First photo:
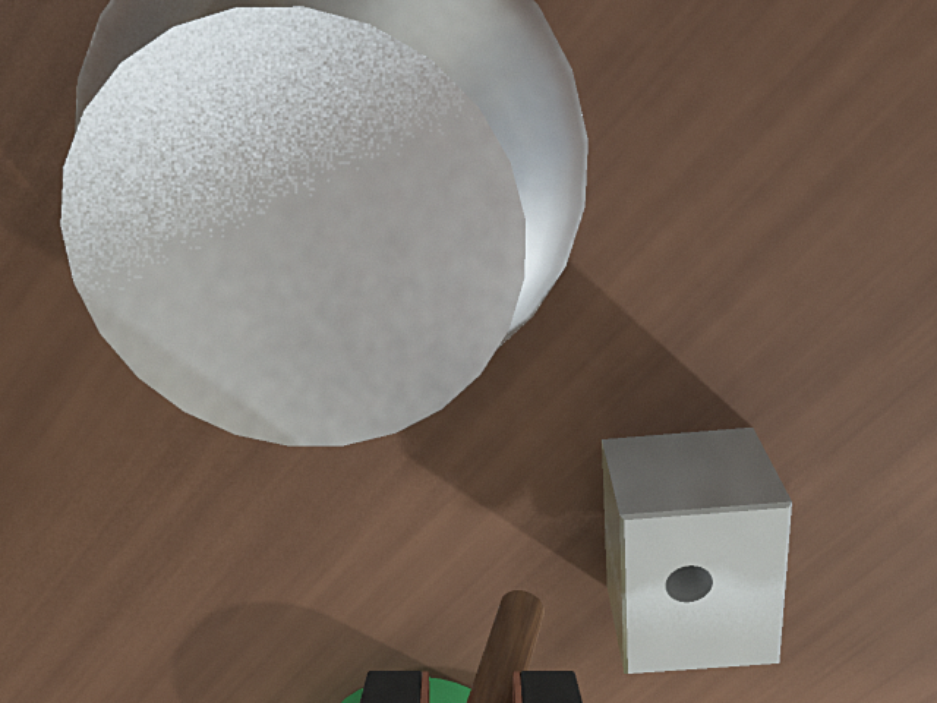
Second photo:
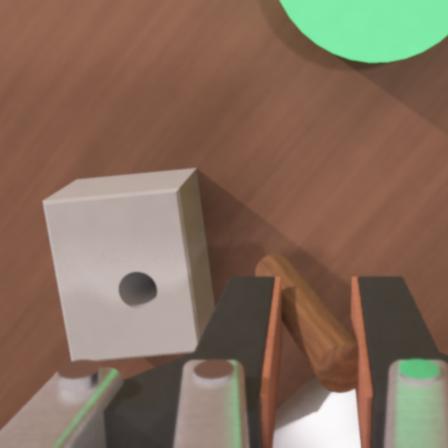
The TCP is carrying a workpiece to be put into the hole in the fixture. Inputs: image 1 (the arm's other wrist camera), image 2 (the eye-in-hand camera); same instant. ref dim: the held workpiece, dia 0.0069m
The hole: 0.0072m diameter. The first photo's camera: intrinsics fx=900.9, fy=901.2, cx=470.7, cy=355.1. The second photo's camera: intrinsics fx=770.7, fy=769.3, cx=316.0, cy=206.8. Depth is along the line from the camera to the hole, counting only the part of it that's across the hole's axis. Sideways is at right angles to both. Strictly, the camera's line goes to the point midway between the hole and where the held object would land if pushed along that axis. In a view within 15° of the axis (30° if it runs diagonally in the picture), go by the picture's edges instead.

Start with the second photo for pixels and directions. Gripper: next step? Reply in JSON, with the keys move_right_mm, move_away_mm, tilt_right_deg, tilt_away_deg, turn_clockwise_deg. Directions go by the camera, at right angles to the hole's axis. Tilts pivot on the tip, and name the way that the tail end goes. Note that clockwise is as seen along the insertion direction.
{"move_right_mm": -21.5, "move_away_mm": 13.8, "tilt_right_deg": -13, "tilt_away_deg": 7, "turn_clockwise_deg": 0}
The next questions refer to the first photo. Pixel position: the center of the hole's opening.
[689, 584]
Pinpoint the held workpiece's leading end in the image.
[522, 607]
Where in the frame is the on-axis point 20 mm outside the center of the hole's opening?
[721, 687]
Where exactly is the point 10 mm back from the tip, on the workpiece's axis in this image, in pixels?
[507, 655]
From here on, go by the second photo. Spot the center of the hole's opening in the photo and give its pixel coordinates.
[137, 290]
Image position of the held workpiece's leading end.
[273, 272]
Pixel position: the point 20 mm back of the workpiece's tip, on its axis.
[299, 308]
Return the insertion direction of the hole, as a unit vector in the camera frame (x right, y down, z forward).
[0.00, -0.22, 0.97]
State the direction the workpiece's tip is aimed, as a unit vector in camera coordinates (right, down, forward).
[-0.26, -0.21, 0.94]
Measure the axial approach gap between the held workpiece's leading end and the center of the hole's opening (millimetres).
1.0 mm
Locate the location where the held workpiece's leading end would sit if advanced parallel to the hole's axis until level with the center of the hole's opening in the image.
[274, 270]
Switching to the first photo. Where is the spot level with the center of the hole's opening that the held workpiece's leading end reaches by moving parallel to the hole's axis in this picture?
[522, 603]
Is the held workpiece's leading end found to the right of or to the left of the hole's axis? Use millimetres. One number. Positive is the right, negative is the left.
-25.5
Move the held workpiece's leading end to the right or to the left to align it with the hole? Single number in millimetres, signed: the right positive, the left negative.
25.5
